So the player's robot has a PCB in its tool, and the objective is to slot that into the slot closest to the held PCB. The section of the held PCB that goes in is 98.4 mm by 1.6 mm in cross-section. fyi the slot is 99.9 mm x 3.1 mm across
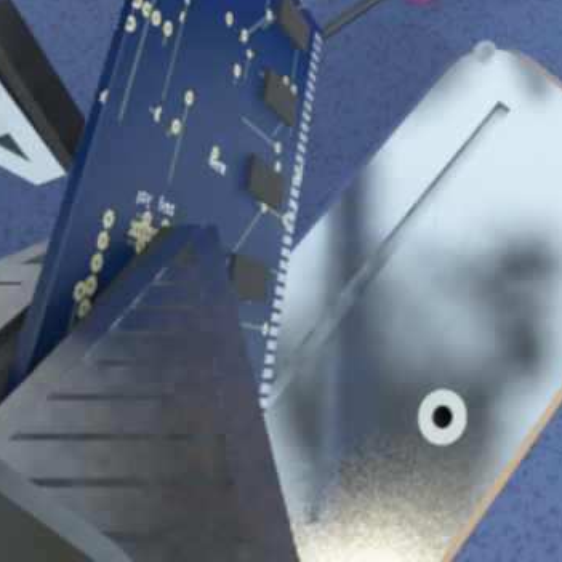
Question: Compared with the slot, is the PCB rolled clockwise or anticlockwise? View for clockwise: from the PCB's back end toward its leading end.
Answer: Anticlockwise

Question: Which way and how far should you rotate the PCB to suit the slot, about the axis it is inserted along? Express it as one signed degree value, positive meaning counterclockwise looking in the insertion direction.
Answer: -39°

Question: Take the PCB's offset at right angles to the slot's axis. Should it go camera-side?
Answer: Yes.
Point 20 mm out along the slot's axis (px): (303, 322)

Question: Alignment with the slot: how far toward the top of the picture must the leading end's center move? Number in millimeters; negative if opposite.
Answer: -4.7

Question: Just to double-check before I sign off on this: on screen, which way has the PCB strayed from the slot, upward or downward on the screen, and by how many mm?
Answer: Upward, 4.7 mm
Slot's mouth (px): (335, 313)

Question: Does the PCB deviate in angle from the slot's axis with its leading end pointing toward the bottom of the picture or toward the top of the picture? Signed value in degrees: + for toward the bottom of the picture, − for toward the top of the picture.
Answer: 9

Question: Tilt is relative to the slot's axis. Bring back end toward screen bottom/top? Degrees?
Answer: Toward screen bottom, 9°
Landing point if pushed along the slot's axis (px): (305, 292)
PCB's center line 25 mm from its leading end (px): (215, 277)
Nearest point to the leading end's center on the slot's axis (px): (311, 320)
